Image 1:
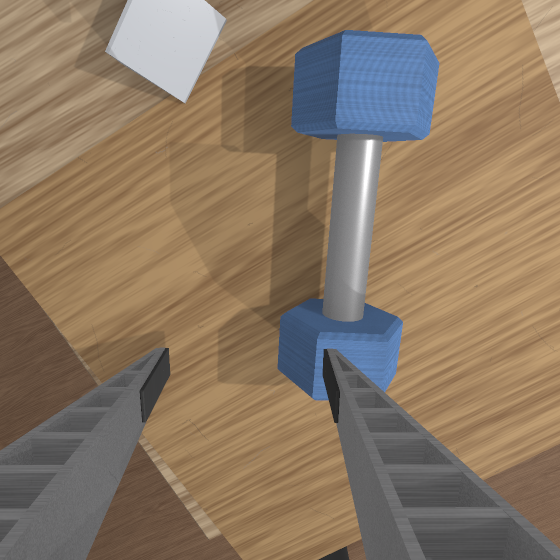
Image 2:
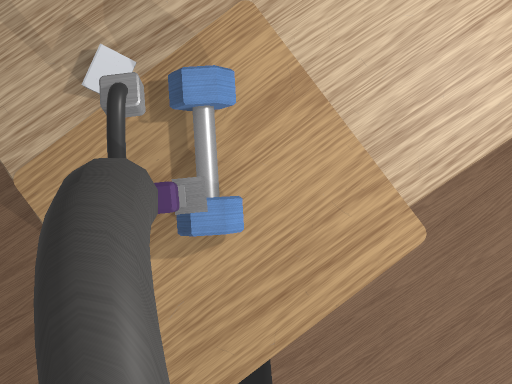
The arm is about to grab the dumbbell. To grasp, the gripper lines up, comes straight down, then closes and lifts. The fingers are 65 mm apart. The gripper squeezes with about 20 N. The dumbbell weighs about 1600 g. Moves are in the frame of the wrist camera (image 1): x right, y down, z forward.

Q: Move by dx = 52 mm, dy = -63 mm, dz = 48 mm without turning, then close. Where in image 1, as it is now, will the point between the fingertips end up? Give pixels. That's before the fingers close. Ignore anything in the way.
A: (349, 228)

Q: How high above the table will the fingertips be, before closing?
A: 38 mm

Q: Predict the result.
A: It slips out of the fingers as they lift.

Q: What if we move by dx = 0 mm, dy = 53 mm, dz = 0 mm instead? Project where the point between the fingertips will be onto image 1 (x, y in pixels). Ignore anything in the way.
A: (246, 486)

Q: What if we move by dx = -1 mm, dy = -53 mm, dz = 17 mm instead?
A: (247, 240)

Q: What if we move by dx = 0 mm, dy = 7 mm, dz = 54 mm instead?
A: (254, 355)
